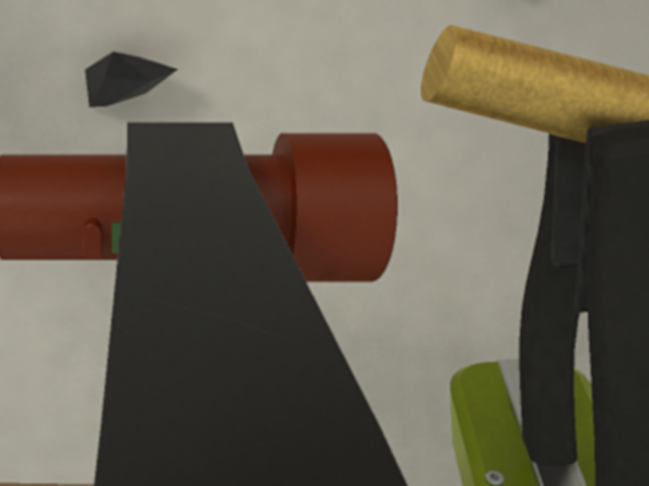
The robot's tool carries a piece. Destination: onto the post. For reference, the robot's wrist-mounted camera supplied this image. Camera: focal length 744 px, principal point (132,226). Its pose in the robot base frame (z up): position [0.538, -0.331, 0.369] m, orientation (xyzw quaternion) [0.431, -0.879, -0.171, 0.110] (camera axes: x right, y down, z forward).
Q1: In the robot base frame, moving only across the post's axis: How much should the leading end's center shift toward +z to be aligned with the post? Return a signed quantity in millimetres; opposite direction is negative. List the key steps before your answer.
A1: Move toward the bottom of the picture ≈ -27.6 mm, along [-0.61, 0.78, 0.17]
Move away from the viewer ≈ 19.1 mm, along [-0.24, 0.03, -0.97]
z: -27.6 × 0.17 + 19.1 × -0.97 = -23.2 mm
Answer: -23.2

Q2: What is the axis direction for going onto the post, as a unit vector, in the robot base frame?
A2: [-0.76, -0.63, 0.17]

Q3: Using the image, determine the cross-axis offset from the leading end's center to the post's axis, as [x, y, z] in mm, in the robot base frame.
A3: [12.1, -20.9, -23.3]

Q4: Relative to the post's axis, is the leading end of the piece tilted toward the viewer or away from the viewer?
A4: away

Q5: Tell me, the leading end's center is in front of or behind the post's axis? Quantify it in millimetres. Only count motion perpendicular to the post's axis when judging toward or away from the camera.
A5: in front, 19.1 mm

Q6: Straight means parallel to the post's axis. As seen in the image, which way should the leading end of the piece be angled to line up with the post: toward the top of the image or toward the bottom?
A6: bottom

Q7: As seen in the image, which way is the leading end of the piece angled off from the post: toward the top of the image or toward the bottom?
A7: top

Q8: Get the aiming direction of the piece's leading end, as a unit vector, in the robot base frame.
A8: [-0.60, -0.80, 0.05]
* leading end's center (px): (372,207)
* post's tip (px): (437,63)
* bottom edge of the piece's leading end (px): (366,278)
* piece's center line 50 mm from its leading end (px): (82,207)
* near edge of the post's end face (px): (450,62)
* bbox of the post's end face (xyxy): [420, 24, 456, 101]
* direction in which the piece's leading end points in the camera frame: [1.00, 0.00, 0.00]
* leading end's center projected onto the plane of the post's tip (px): (420,220)
